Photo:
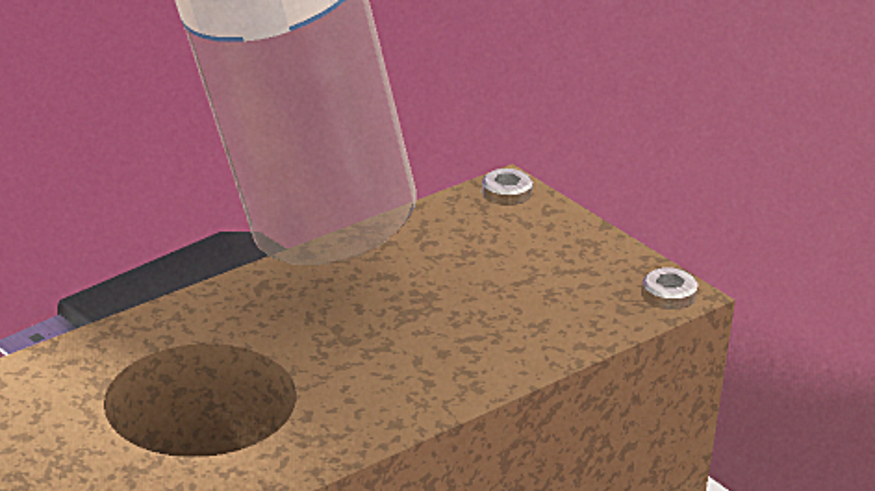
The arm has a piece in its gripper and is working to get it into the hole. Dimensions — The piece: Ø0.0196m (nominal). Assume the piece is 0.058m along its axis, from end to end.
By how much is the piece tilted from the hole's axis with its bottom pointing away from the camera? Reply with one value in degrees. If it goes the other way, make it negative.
3
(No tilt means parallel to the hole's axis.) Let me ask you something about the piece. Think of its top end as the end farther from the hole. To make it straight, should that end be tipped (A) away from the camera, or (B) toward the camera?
A
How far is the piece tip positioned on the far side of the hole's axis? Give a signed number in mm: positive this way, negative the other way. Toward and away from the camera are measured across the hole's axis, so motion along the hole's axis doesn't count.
20
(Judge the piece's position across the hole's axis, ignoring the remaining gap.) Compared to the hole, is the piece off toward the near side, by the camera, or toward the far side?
Toward the far side, 20 mm.
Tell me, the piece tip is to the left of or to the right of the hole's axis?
right
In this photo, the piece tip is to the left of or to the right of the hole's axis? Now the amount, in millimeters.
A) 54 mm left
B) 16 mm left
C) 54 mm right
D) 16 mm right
D
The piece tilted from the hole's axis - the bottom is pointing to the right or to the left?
right
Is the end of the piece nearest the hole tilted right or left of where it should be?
right
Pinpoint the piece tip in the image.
[335, 219]
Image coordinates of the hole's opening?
[200, 398]
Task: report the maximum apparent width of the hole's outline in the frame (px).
192 px
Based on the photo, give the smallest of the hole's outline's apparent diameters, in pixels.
112 px
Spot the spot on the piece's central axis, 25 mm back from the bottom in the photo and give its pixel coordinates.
[280, 26]
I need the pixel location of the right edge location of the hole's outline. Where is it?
[296, 394]
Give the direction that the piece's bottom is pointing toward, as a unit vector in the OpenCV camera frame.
[0.24, 0.70, 0.67]
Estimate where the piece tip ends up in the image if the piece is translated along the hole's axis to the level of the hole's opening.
[336, 292]
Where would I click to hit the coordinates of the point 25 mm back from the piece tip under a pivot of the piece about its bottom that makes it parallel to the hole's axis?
[332, 14]
